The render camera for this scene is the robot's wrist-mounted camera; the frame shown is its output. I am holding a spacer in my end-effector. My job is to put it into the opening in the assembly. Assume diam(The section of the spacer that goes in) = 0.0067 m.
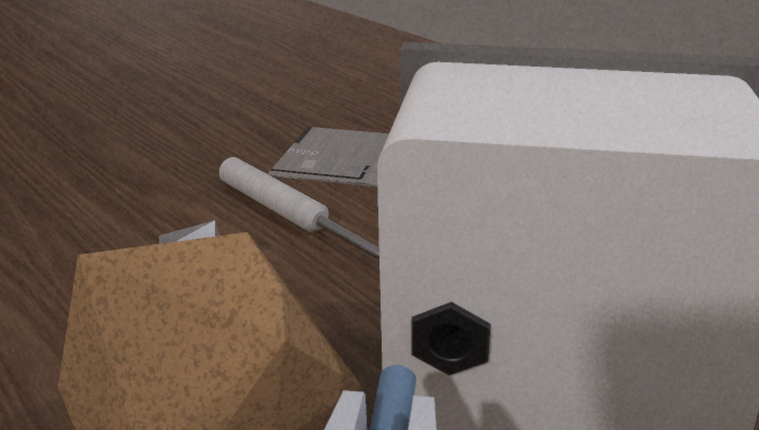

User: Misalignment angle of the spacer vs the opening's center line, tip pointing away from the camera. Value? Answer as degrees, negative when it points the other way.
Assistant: -2
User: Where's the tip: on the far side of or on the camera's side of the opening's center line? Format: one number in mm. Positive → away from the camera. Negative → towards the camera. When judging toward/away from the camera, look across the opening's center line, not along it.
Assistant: -0.3
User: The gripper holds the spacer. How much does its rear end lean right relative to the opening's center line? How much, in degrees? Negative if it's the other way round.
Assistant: 2
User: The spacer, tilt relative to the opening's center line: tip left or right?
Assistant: Left
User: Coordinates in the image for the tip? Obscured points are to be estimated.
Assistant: [398, 378]
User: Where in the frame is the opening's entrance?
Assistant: [449, 342]
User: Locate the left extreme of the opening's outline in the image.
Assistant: [428, 338]
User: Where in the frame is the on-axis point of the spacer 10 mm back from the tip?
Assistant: [390, 420]
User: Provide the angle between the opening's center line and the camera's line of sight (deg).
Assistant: 40°
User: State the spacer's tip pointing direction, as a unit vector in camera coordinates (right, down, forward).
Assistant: [0.09, -0.48, 0.87]
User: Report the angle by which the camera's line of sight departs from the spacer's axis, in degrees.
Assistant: 45°
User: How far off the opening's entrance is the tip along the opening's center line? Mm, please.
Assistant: 13.0 mm
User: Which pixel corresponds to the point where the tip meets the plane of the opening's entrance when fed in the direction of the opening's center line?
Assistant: [408, 333]
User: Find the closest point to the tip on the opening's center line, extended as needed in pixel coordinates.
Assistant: [442, 389]
